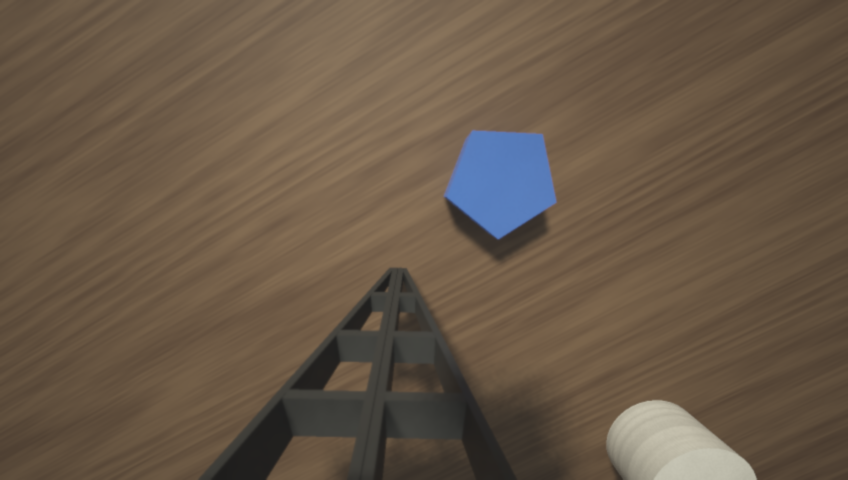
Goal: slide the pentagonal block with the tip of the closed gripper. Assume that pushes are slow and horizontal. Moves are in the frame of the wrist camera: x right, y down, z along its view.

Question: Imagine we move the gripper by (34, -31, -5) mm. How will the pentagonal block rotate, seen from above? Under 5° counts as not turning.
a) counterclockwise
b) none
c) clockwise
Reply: b

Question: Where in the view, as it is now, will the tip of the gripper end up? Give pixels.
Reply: (479, 197)

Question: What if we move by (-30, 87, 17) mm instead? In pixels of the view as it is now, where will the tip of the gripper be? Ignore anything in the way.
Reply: (338, 447)

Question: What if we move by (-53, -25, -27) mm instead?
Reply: (234, 207)
